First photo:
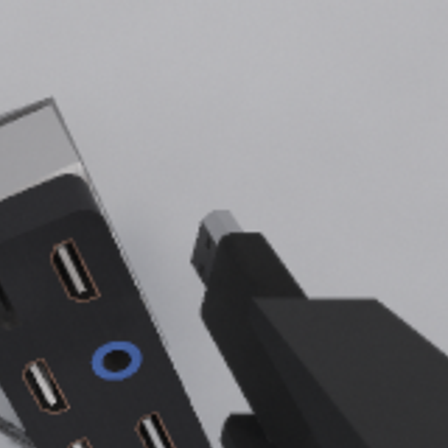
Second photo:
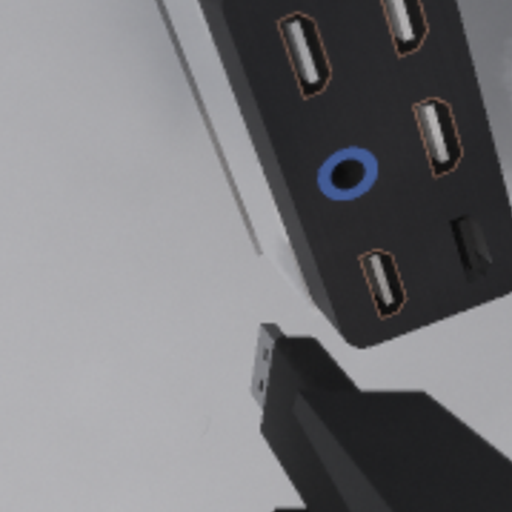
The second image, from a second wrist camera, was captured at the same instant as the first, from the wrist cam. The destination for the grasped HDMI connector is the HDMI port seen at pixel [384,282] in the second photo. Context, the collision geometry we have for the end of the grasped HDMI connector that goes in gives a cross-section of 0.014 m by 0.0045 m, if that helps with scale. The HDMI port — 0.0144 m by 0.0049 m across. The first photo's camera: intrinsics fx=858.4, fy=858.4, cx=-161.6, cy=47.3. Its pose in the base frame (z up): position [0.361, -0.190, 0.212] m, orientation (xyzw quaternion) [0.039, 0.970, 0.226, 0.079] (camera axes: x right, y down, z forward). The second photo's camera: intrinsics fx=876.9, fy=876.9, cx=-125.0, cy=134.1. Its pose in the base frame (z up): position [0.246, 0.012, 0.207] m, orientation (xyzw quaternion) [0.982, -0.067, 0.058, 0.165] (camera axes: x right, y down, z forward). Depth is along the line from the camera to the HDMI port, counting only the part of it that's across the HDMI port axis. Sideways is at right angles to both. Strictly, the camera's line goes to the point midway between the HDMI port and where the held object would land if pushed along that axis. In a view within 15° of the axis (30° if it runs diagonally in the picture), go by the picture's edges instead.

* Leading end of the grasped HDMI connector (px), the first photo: (207, 239)
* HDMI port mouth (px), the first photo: (72, 273)
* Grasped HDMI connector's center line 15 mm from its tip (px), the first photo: (245, 300)
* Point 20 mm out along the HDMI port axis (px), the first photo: (102, 346)
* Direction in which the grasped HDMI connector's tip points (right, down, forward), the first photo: [-0.04, -0.47, 0.88]
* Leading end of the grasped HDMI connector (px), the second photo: (267, 357)
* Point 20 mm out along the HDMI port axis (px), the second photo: (451, 350)
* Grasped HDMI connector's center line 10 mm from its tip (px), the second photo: (290, 389)
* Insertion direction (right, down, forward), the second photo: [0.00, -0.38, 0.92]
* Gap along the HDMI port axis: 6.0 mm
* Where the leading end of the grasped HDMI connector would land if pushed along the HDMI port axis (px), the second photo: (254, 337)
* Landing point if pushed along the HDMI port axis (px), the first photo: (194, 220)

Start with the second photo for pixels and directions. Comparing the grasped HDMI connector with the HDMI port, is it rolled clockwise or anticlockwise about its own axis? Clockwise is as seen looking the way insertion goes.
Clockwise

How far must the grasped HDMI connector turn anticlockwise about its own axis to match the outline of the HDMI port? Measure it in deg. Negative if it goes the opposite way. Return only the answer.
+27

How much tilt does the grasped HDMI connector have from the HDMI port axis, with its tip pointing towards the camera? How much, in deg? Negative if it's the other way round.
-6

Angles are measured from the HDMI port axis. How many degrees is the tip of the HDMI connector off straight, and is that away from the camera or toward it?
6°, away from the camera

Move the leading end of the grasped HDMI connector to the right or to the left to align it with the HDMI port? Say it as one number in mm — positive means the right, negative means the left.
+24.0

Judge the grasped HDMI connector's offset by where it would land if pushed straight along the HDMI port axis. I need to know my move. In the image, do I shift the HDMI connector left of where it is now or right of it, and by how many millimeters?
Right of it, 24.0 mm
